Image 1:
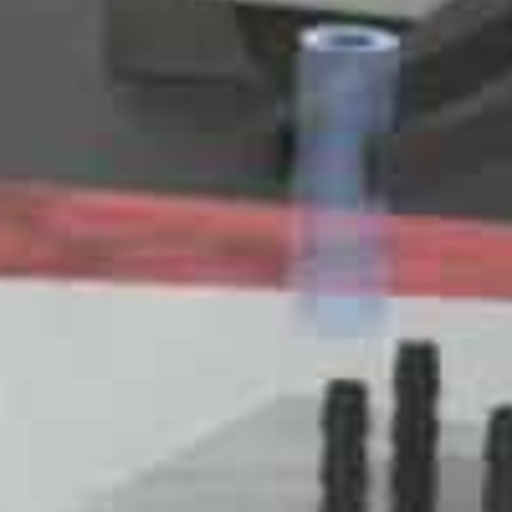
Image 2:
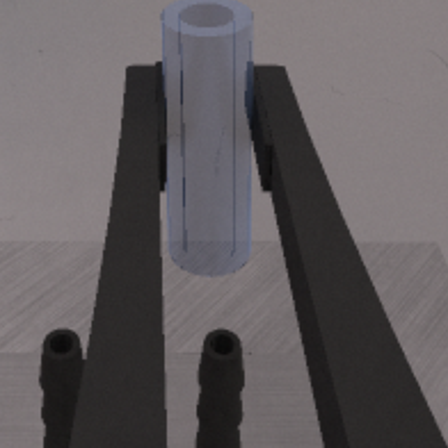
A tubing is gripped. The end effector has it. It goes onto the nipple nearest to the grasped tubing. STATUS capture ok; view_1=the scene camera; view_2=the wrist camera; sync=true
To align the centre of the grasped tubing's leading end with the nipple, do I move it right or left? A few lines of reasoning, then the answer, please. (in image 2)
Bottom at [209, 248], nipple at [222, 344]
Gap along the axis ≈ 9.5 mm
Pushed straight on, it lands at [207, 301]
Its miss has a component of 16.8 px left
Scale that way ≈ 7.37 px/mm
Offset = 16.8 / 7.37 = 2.3 mm
Final answer: right
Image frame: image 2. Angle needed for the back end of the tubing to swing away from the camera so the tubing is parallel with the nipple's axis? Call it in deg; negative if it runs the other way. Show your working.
If it were straight, the tubing would be seen about 48° from end-on
It's seen about 49° from end-on
Its back end leans 49 - 48 = 1° away from the camera, so its bottom points toward the camera
Final answer: -1
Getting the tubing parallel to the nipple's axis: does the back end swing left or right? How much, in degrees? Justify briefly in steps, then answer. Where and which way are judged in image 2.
Bottom at [209, 248]
30 mm back along its center line: [207, 53]
If it were straight, that would be at [215, 56]
The difference has a component of 8.9 px left
At about 8.05 px/mm, that's 8.9 / 8.05 = 1.1 mm
Its back end leans asin(1.1 / 30) = 2° that way, so its bottom points right
Final answer: right, 2 degrees
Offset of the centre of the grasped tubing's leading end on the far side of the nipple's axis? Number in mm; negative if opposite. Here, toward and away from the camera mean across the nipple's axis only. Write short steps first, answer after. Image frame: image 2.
Image 2: bottom at [209, 248], nipple at [222, 344]
Image 1: bottom at [335, 324], nipple at [346, 384]
Let g be the gap along the axis, d the offset away from image 2's camera, and s the offset to the right in image 2
s ≈ -2.3 mm
In image 2 it looks 11.5 mm out along the axis: 0.67 g + 0.74 d + 0.01 s = 11.5
In image 1 it looks 7.2 mm out along the axis: 0.96 g - 0.24 d + 0.14 s = 7.2
Solving: g = 9.6 mm, d = 6.9 mm
Final answer: +6.9
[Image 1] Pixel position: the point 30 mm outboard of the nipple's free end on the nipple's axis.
[353, 145]
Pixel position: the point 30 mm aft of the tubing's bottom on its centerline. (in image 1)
[347, 83]
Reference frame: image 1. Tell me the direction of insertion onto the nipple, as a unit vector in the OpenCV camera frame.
[0.00, 0.98, 0.20]
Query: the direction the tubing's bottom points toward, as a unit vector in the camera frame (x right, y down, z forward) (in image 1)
[-0.01, 0.97, 0.24]
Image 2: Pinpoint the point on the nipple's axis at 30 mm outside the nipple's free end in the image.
[230, 156]
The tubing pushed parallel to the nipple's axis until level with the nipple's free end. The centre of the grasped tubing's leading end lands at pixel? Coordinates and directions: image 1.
[333, 400]
